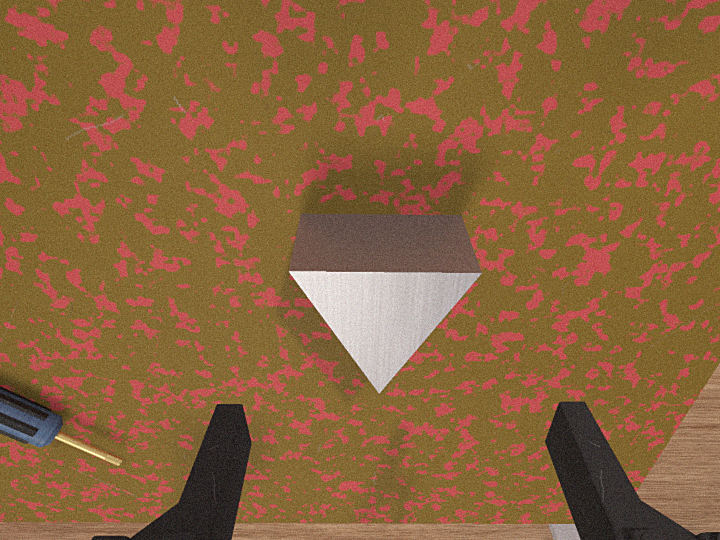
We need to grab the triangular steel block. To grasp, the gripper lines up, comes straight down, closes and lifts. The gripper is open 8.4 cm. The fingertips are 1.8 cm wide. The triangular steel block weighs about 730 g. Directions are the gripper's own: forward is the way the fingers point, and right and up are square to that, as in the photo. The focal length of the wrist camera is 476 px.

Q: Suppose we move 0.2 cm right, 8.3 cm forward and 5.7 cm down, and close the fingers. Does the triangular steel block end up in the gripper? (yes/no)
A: no
